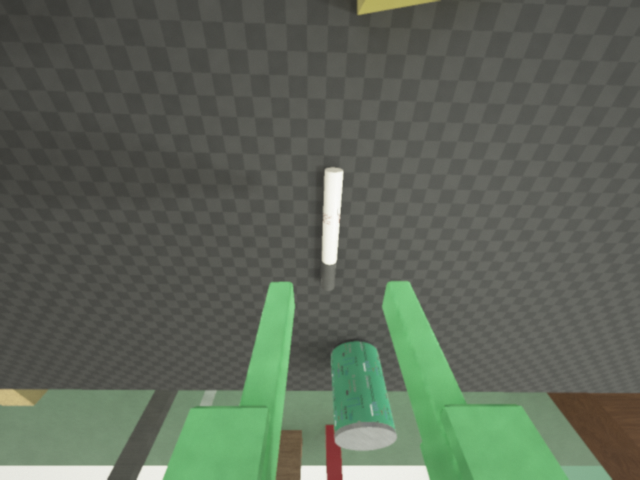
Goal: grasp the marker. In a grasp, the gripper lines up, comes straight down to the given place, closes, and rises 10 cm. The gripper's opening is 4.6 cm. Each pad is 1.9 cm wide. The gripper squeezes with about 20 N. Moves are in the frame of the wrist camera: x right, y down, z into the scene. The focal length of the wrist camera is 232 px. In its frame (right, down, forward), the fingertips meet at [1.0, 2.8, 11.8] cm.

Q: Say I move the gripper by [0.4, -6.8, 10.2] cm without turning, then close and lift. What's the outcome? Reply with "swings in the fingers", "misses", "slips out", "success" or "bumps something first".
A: success

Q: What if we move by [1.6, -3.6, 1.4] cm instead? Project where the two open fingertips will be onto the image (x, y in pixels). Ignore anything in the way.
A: [324, 225] and [405, 224]

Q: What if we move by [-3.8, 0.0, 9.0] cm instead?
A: [262, 271] and [313, 270]
